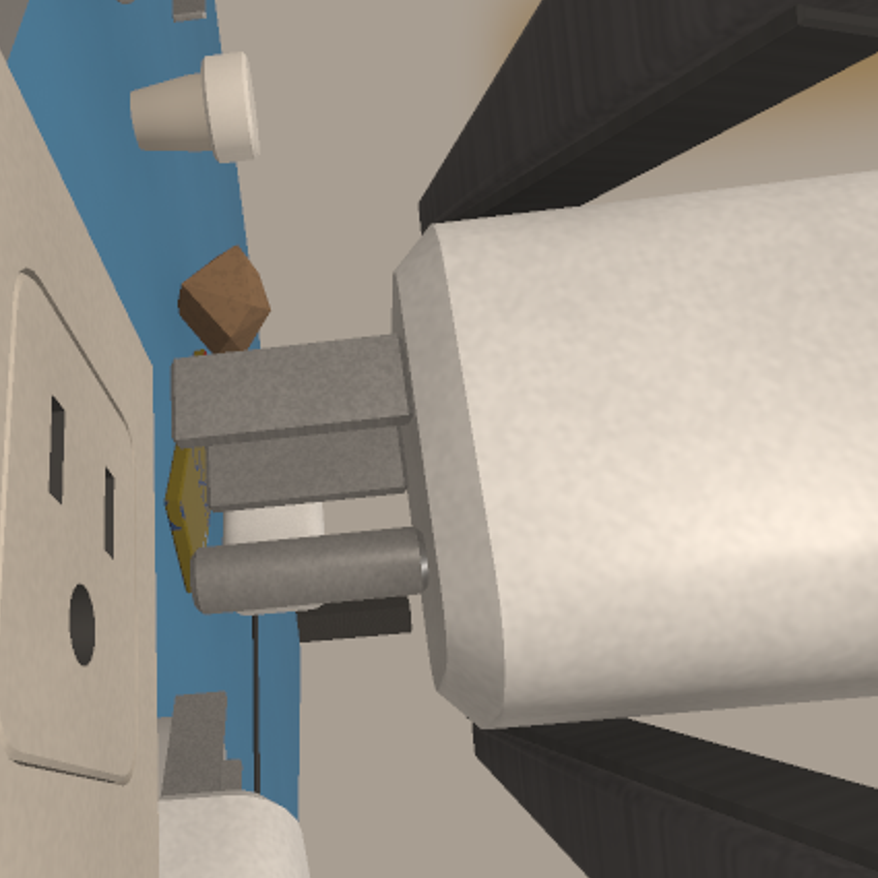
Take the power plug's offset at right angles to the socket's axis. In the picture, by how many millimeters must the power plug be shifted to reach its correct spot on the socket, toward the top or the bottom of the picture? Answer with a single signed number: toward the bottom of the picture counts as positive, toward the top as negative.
+2.3 mm
